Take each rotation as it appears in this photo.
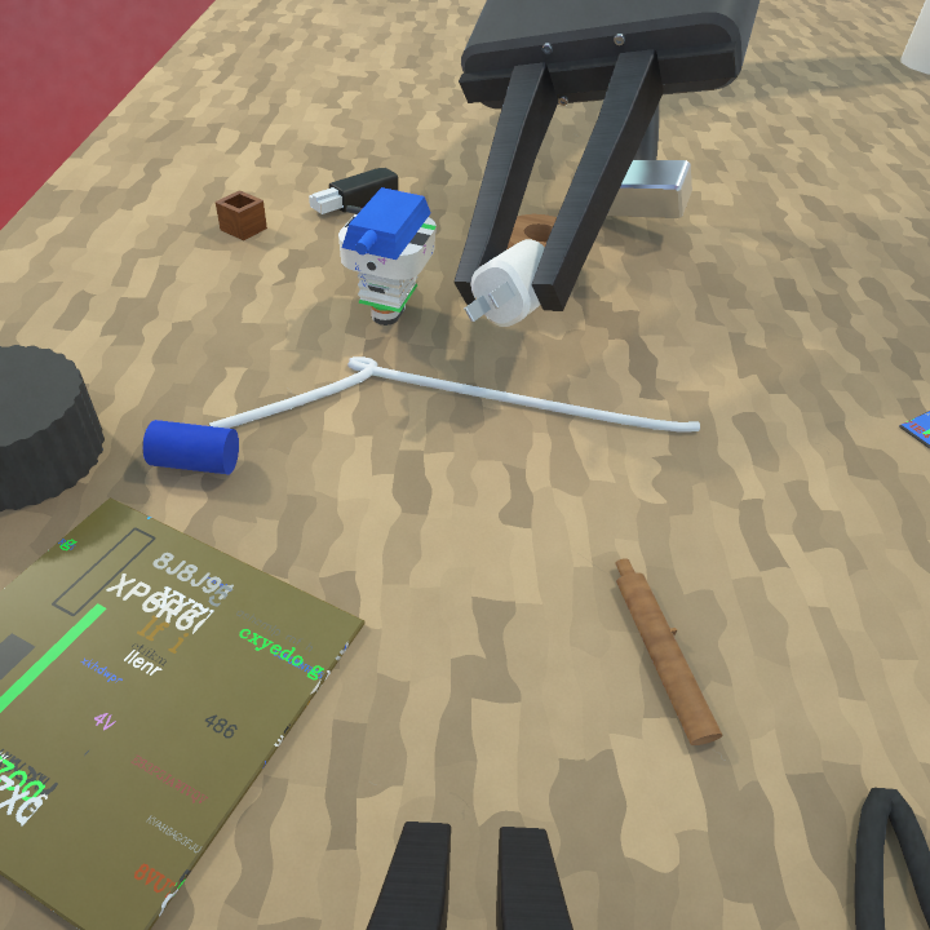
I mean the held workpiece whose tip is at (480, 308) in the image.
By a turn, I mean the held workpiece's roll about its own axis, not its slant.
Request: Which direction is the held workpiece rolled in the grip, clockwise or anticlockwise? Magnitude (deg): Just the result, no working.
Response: anticlockwise, 28 degrees
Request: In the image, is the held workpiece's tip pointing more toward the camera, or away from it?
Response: toward
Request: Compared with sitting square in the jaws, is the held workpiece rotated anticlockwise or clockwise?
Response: anticlockwise
